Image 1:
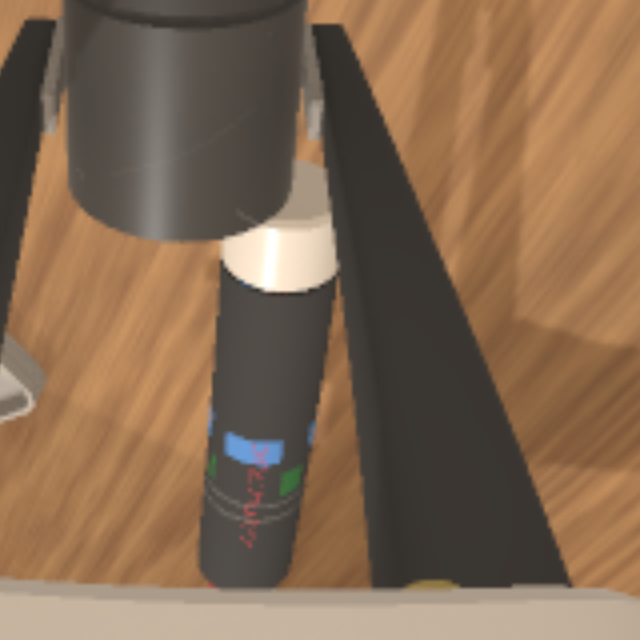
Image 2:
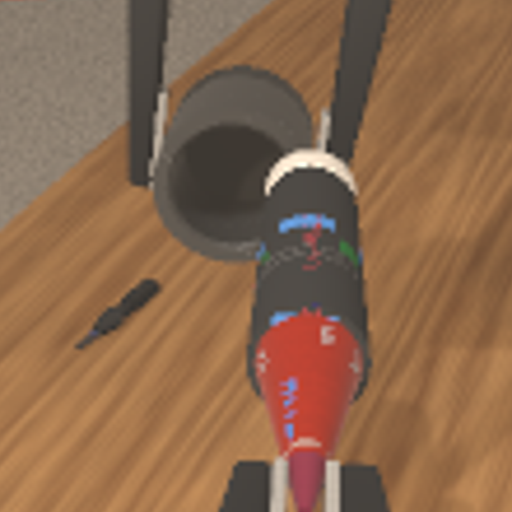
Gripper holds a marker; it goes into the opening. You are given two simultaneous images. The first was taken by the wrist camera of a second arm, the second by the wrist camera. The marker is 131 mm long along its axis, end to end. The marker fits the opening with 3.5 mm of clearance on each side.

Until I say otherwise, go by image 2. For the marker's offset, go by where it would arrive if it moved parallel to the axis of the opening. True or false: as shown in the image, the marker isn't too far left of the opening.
True
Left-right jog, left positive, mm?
16.1 mm
